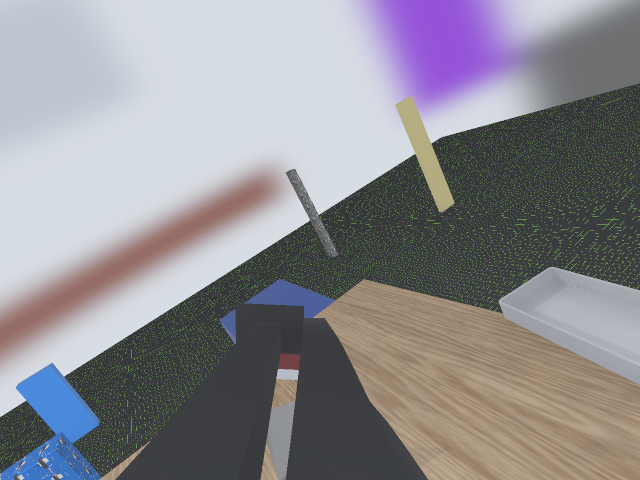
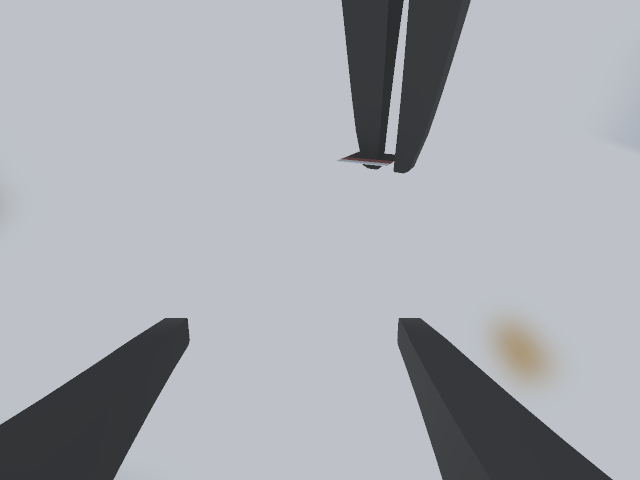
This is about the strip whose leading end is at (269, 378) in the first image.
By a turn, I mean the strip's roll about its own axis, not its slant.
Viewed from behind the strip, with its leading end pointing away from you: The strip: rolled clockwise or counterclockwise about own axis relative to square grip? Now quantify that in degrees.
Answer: 3° clockwise
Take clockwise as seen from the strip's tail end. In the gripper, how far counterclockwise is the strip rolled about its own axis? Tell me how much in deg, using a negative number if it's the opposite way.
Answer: -3
